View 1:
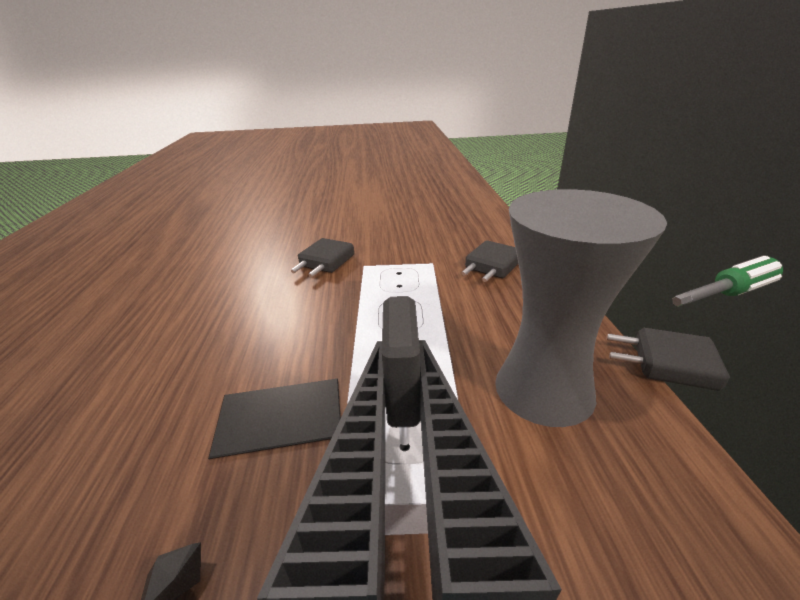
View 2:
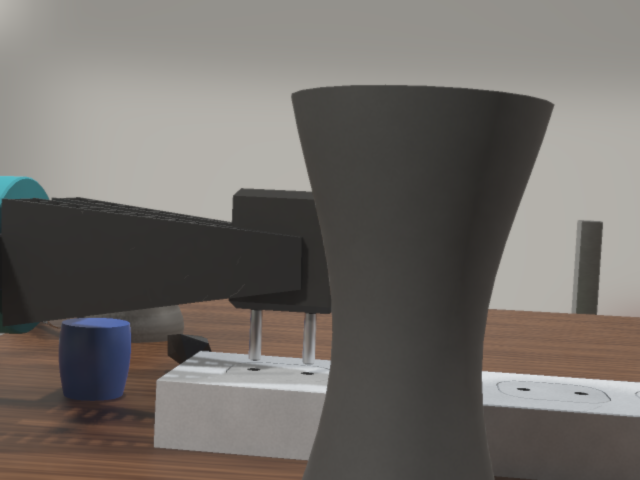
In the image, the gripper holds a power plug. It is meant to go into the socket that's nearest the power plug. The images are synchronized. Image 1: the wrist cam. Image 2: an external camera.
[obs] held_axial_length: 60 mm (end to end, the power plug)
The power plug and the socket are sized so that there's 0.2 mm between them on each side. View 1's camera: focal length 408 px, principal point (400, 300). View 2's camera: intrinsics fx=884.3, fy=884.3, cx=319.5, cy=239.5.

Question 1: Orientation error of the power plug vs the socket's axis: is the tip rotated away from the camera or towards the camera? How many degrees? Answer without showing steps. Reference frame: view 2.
0°
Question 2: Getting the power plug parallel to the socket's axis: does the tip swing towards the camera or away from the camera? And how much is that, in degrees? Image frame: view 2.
0°
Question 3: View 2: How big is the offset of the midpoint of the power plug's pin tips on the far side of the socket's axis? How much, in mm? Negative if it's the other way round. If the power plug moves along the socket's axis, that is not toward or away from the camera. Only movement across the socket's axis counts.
0.0
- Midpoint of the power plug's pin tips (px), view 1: (404, 424)
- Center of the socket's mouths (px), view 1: (404, 429)
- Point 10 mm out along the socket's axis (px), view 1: (403, 414)
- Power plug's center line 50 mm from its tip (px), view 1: (400, 339)
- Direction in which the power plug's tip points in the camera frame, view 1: [0.03, 0.84, 0.55]
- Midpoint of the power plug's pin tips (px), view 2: (281, 361)
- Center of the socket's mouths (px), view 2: (280, 371)
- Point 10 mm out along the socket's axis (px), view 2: (281, 343)
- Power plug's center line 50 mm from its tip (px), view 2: (288, 218)
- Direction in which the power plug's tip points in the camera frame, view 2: [-0.05, 1.00, 0.05]
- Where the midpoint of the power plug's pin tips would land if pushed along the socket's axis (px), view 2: (280, 371)
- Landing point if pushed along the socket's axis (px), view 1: (404, 429)
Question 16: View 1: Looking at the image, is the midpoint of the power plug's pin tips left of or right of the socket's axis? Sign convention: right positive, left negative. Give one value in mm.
0.0
